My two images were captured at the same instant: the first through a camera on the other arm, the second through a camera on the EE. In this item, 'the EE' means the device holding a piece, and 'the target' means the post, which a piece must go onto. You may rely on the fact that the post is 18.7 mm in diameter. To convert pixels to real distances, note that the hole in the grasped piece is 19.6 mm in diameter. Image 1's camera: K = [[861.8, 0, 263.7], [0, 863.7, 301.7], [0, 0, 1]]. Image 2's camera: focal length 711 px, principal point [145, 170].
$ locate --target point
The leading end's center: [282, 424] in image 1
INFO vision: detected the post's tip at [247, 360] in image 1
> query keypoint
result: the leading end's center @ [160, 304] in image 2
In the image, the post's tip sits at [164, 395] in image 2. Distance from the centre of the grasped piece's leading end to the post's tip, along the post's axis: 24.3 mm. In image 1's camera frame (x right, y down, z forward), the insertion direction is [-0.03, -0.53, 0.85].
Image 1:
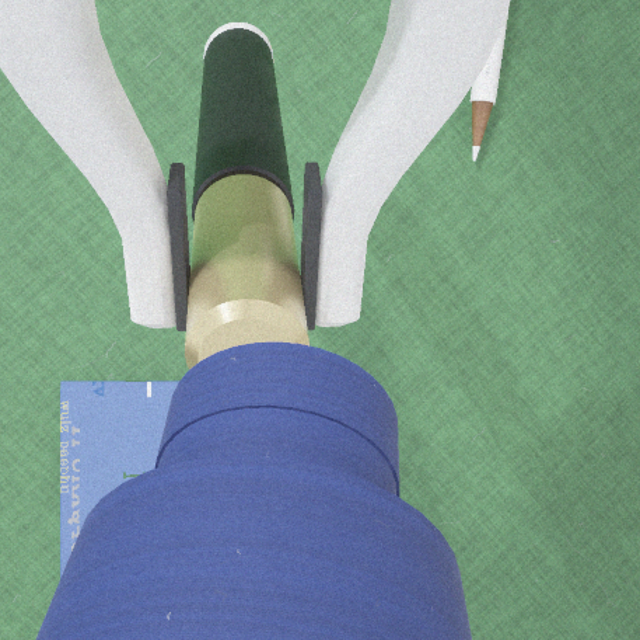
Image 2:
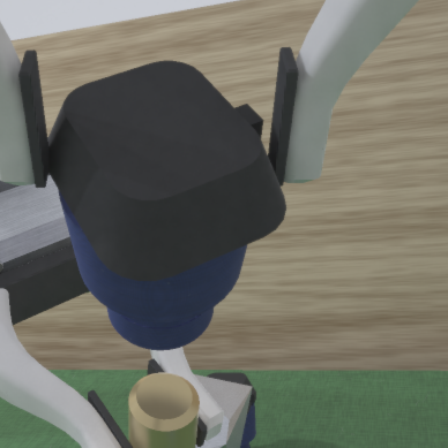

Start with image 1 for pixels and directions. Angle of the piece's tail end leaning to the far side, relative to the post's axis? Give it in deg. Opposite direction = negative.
8
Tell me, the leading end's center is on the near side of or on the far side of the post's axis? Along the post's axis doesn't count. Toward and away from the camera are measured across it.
near side
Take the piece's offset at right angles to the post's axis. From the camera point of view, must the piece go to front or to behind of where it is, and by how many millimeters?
To behind, 8 mm
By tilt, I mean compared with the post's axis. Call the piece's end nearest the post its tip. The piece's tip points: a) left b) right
b
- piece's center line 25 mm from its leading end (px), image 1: [261, 618]
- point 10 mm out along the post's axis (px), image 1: [249, 403]
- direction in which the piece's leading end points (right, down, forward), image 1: [0.10, -0.64, 0.76]
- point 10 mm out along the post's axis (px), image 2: [165, 370]
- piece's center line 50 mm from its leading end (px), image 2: [159, 162]
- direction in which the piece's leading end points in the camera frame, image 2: [0.02, 0.71, 0.70]
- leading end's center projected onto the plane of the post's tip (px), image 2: [158, 368]
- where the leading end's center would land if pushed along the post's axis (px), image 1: [273, 312]
